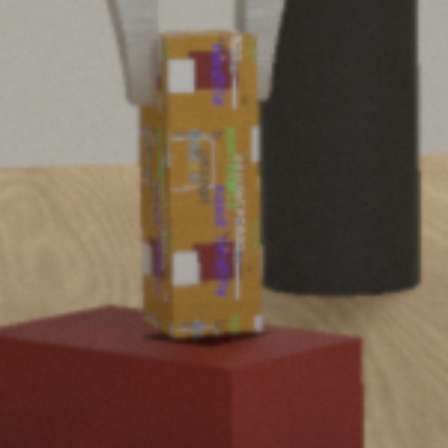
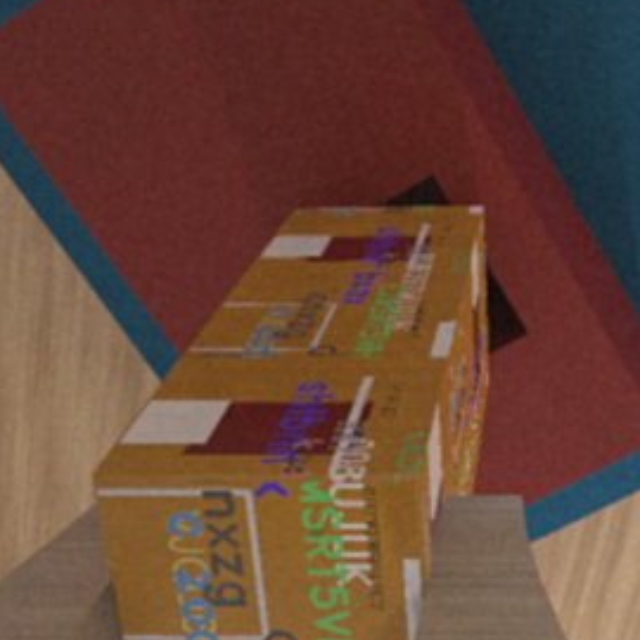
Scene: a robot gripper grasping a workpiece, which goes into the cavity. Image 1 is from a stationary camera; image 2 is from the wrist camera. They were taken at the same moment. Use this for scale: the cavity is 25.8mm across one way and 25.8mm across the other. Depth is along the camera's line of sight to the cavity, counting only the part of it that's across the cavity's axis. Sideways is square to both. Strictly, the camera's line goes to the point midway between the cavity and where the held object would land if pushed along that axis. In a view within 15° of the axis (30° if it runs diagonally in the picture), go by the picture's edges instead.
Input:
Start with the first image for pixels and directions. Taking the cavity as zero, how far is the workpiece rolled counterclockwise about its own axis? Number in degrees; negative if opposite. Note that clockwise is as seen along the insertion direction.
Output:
-28.8
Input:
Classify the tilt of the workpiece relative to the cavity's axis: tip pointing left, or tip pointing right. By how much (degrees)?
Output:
0.0°
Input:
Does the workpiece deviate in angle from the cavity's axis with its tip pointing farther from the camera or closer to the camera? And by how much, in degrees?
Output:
0.0°
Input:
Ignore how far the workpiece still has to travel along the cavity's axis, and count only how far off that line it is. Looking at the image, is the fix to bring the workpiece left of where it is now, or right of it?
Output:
The fix is to bring it right.
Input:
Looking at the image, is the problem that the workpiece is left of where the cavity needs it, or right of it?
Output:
It's left of it.
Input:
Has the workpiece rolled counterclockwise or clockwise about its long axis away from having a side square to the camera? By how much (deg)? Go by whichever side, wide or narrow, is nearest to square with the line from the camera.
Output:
counterclockwise, 19.8°
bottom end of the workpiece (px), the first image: (201, 327)
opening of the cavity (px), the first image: (206, 335)
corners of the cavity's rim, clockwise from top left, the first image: (138, 337), (201, 324), (273, 333), (210, 347)
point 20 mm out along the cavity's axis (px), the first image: (204, 262)
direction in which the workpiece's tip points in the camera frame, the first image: [0.02, 0.99, 0.14]
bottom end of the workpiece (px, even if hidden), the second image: (395, 295)
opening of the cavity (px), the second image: (402, 300)
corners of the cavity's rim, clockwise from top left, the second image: (273, 266), (432, 174), (529, 333), (374, 415)
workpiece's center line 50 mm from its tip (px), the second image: (333, 455)
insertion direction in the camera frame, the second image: [0.04, -0.42, 0.91]
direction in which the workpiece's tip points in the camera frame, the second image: [0.04, -0.42, 0.91]
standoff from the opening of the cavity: 2 mm
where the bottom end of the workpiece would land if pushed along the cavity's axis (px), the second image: (397, 290)
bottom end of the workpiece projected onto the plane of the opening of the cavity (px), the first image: (202, 334)
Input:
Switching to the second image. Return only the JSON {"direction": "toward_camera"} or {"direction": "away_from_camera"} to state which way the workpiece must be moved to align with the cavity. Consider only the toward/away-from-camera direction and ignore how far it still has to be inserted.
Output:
{"direction": "away_from_camera"}
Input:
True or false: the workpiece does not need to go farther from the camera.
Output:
False
